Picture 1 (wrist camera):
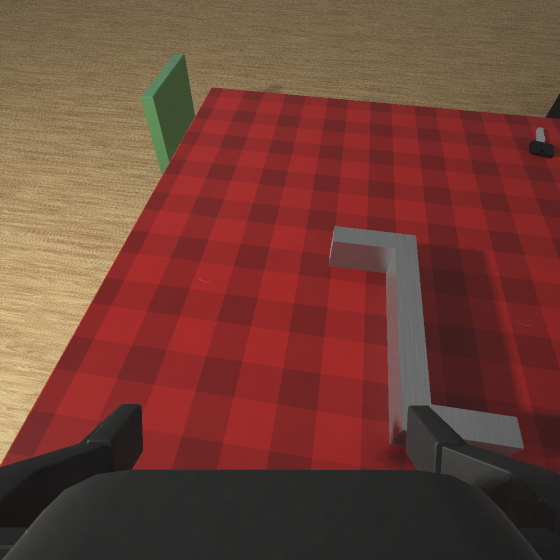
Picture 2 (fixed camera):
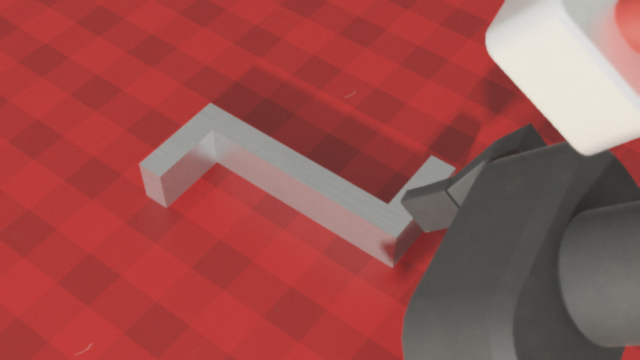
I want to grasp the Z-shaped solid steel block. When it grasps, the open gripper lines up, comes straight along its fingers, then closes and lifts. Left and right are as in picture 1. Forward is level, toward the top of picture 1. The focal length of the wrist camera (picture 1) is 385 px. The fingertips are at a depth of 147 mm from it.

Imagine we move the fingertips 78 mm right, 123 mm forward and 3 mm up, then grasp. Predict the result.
The fingers miss it, and close on air.
